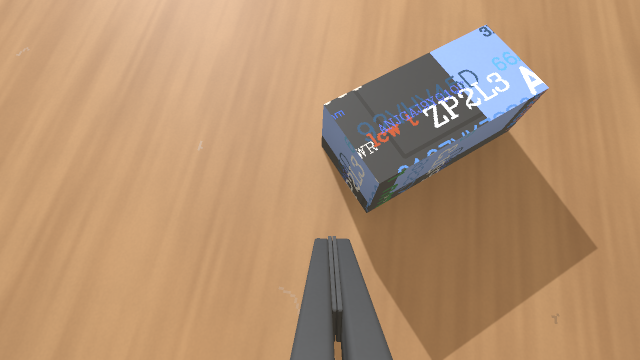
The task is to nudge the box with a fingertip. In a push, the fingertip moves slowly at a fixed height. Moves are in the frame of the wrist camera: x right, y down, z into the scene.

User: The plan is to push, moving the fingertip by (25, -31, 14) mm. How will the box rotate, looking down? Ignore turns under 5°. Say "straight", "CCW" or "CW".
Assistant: straight

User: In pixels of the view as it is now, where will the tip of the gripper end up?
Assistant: (408, 146)

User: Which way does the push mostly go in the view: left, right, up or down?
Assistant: up
